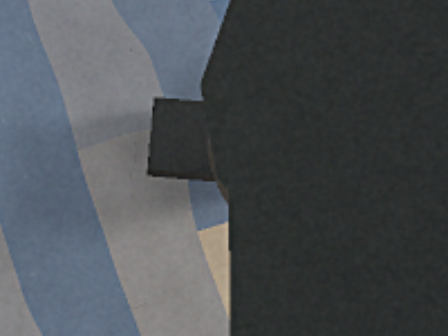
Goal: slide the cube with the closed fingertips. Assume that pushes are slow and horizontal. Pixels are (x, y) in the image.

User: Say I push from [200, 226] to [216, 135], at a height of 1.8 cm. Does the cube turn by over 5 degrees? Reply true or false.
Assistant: true
